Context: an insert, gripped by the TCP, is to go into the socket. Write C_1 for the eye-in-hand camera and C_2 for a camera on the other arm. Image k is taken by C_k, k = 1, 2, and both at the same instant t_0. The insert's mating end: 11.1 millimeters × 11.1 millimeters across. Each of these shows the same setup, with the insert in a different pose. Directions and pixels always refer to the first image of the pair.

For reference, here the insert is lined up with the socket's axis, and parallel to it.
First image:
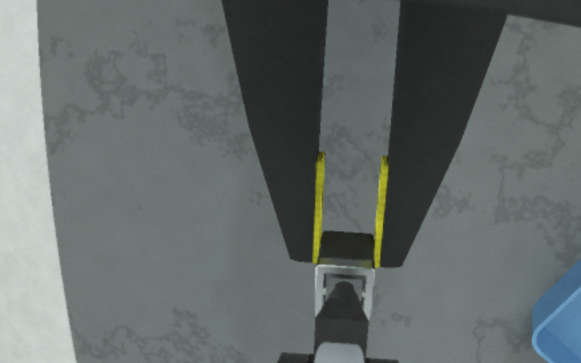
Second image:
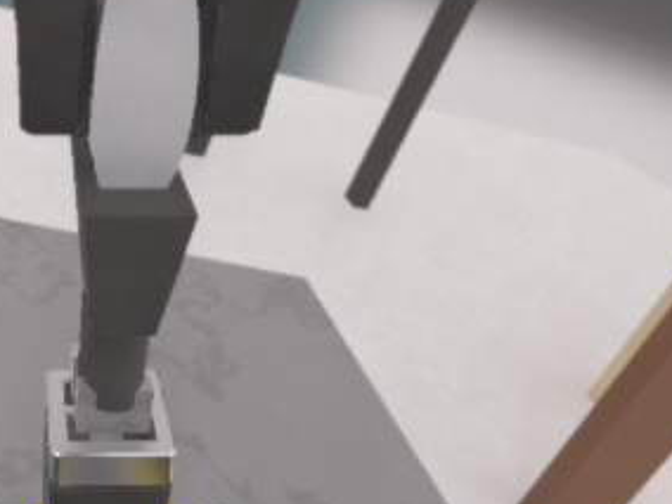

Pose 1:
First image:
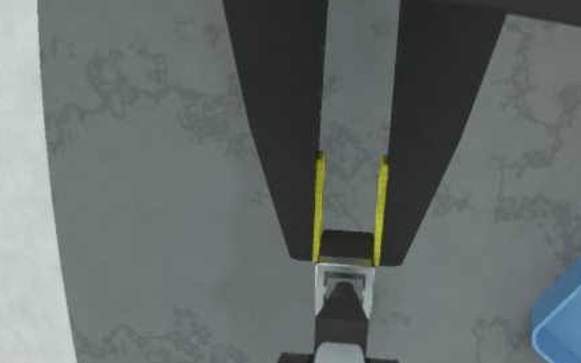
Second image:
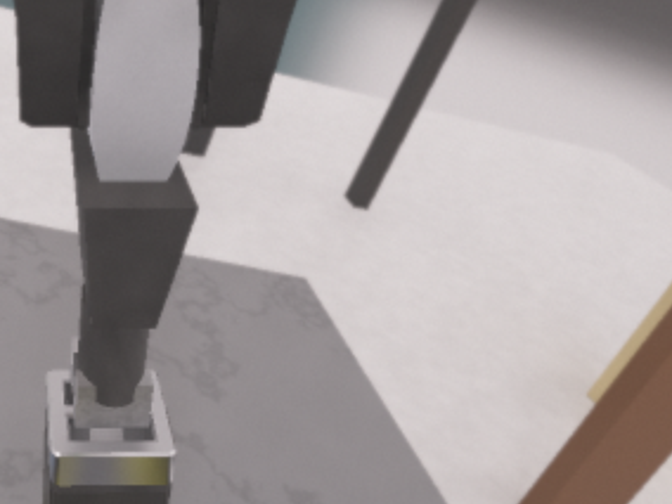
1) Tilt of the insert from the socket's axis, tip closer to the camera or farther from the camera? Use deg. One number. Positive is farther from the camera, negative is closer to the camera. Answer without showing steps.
0

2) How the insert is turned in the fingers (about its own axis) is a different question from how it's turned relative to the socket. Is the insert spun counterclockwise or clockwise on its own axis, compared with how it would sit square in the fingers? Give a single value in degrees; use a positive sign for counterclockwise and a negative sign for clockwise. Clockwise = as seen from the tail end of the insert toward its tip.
0

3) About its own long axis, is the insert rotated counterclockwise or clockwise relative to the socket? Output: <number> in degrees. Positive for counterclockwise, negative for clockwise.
0

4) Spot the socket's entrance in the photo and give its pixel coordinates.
(343, 292)

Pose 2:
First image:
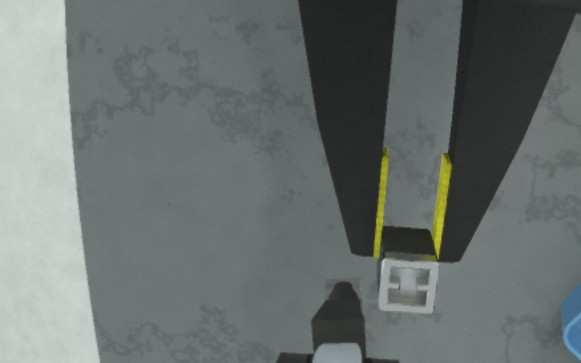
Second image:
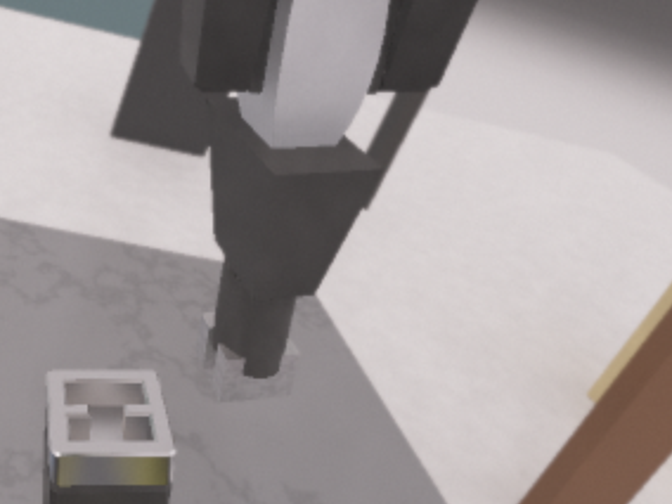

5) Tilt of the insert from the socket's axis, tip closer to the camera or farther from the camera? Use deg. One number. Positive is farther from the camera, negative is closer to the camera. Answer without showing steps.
0

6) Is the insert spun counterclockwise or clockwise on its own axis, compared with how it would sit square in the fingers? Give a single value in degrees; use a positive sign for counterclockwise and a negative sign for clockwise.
7

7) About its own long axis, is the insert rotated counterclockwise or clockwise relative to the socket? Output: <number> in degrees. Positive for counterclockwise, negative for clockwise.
7

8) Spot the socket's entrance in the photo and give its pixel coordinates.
(408, 287)

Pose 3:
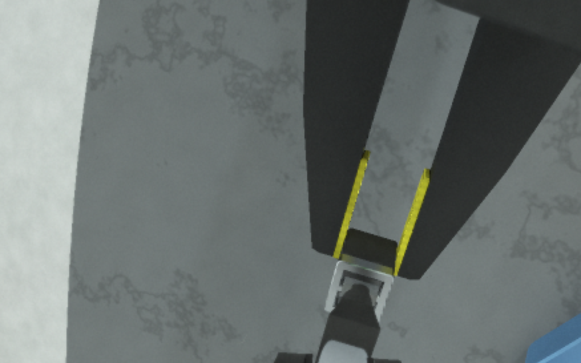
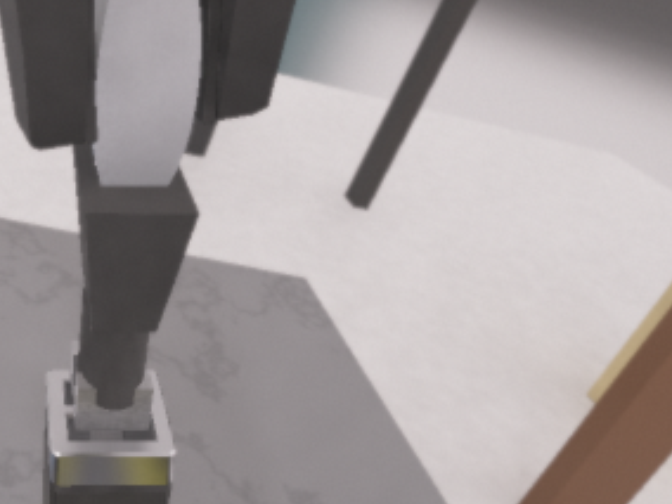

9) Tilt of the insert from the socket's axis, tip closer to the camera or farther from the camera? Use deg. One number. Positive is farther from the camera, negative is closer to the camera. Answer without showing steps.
0

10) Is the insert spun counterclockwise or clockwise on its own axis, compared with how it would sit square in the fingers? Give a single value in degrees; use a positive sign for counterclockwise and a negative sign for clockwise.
-12

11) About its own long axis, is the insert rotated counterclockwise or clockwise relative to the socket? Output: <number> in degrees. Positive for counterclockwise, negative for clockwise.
0

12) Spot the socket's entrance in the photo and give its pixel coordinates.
(358, 294)

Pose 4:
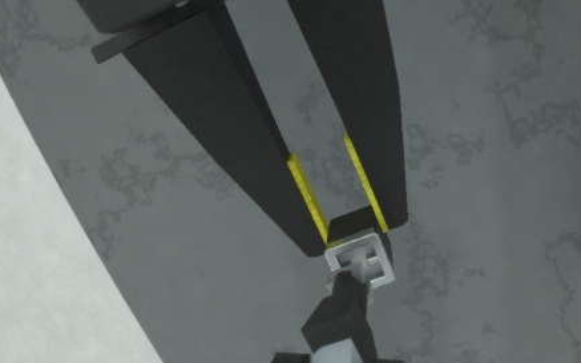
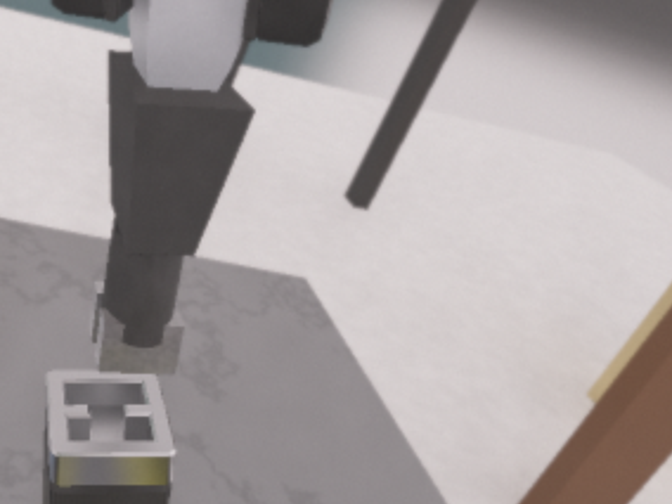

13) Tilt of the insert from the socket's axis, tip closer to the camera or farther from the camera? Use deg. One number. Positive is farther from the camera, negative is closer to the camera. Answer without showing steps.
-6

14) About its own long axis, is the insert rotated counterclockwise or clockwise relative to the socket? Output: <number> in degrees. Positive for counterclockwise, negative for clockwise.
1

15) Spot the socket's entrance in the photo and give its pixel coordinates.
(360, 266)
